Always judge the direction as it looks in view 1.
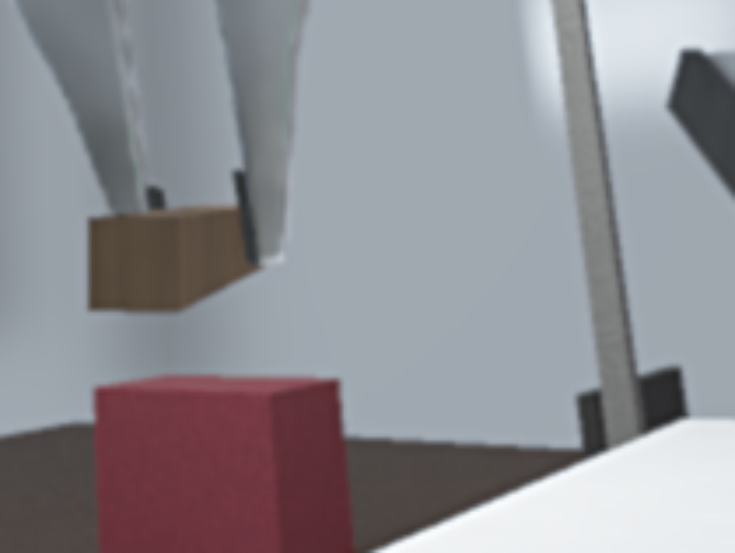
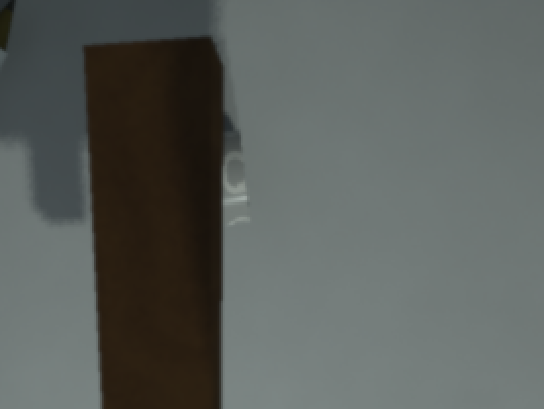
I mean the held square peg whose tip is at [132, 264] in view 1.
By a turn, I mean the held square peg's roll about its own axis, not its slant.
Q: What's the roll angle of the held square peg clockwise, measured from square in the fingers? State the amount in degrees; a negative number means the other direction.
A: +10.3

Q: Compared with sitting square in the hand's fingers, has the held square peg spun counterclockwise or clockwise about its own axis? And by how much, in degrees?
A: clockwise, 10.3 degrees
